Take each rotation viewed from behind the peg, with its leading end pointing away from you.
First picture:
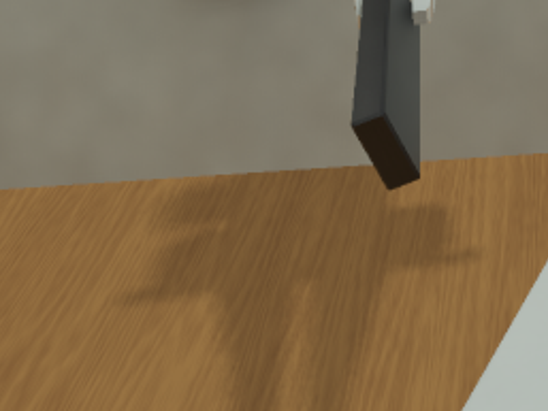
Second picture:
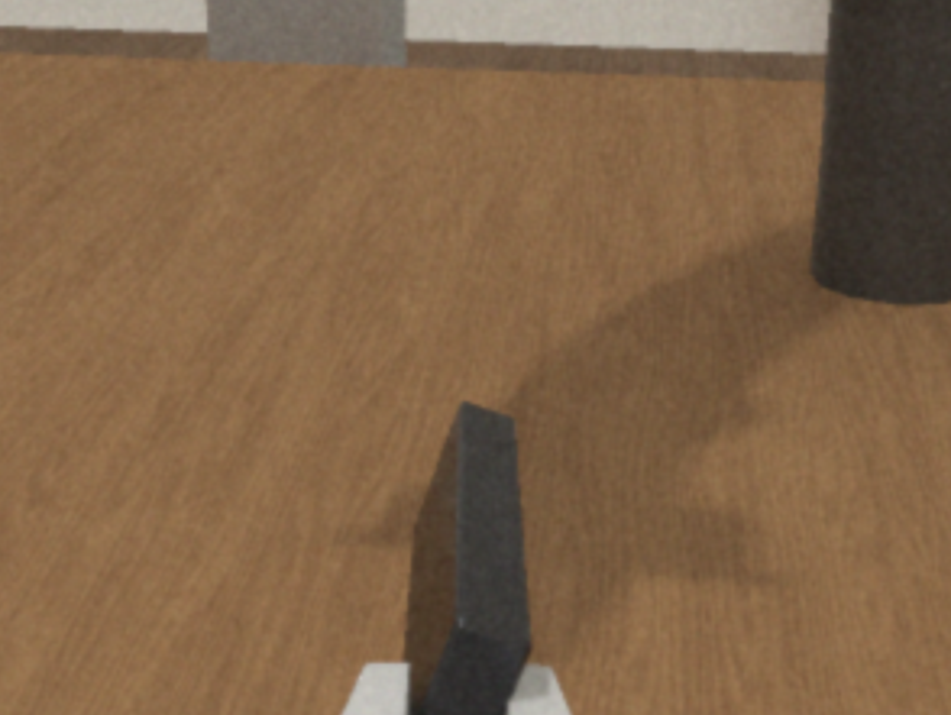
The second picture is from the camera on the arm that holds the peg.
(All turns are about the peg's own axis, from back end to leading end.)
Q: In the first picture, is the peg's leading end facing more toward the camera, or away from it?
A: Toward
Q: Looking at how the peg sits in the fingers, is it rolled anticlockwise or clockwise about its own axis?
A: Clockwise
